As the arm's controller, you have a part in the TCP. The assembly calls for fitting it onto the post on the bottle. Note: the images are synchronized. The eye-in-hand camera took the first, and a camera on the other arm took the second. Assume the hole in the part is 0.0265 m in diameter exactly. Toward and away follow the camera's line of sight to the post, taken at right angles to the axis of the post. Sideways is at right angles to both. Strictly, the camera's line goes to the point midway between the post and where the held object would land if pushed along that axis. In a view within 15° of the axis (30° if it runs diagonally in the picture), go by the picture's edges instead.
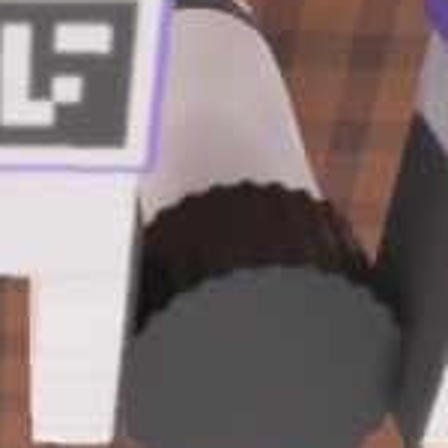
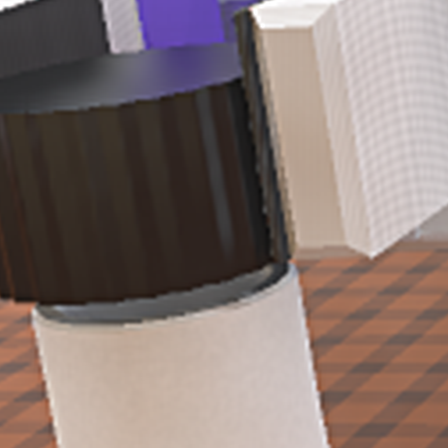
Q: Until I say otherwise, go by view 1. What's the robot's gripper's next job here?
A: It's lined up and straight, so guide it straight on.
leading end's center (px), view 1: (235, 294)
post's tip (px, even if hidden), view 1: (237, 281)
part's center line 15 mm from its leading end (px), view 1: (257, 372)
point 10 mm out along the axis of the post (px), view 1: (251, 330)
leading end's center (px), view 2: (152, 257)
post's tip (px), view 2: (164, 285)
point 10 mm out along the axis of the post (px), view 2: (145, 181)
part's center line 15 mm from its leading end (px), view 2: (123, 99)
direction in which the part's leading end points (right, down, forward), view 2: [0.12, 0.95, 0.29]
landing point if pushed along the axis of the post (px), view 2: (158, 285)
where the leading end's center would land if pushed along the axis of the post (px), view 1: (231, 280)
